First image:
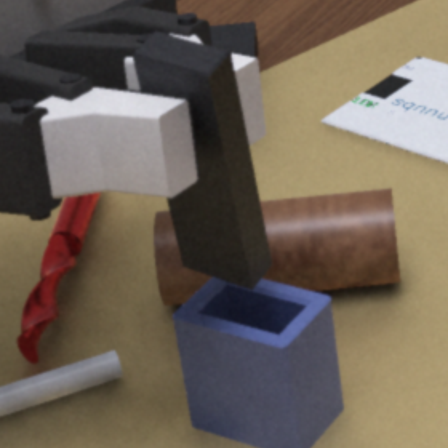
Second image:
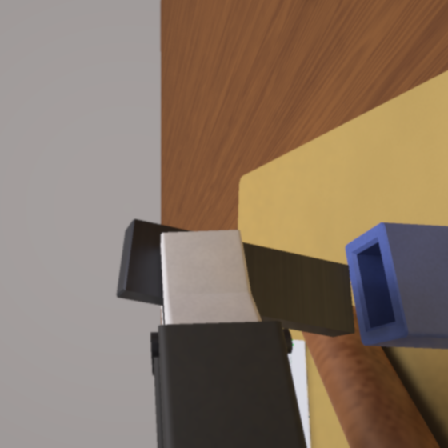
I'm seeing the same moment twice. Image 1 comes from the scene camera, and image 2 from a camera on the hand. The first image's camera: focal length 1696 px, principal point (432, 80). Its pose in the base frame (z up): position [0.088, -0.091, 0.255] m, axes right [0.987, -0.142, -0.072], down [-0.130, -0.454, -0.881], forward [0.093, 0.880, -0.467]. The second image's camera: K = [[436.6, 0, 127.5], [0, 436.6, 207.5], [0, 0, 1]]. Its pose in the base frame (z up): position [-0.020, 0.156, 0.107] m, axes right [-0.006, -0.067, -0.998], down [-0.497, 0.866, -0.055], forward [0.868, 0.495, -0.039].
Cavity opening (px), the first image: (251, 305)
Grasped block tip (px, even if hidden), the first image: (228, 267)
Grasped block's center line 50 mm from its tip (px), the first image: (191, 99)
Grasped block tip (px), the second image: (342, 301)
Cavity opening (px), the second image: (371, 284)
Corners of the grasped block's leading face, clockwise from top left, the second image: (331, 274), (349, 267), (355, 331), (335, 335)
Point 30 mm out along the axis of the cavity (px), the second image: (267, 279)
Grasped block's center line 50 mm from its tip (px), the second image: (172, 267)
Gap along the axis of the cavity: 9.3 mm
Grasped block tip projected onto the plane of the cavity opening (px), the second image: (375, 302)
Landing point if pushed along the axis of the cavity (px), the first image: (233, 300)
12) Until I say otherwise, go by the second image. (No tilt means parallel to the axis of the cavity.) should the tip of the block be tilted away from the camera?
no
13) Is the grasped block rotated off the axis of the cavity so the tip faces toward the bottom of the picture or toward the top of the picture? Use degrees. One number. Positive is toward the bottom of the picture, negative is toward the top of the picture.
8
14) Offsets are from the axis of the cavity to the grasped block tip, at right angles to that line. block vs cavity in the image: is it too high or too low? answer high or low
low
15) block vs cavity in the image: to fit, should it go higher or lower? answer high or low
high
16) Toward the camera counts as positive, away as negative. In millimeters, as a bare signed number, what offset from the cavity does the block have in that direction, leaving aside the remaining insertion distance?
1.2
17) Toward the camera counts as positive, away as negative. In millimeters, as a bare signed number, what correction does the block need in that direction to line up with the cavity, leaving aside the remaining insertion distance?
-1.2
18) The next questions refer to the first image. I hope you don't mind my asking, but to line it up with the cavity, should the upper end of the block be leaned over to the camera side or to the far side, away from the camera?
Far side
